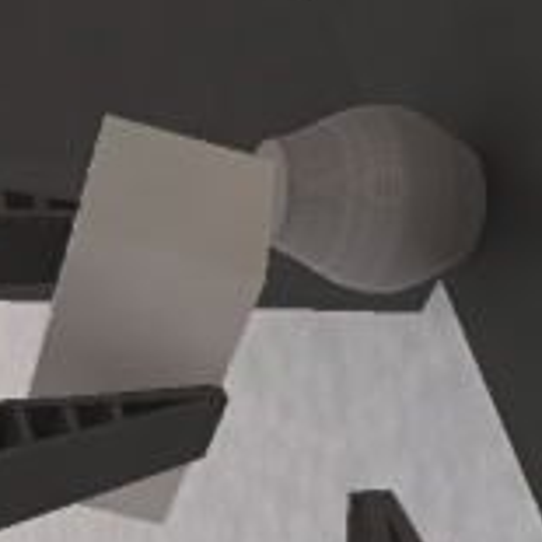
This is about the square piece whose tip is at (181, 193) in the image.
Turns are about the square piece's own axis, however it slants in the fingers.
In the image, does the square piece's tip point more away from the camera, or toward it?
toward
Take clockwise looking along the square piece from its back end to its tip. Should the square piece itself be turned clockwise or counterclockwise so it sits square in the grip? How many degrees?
clockwise, 25°
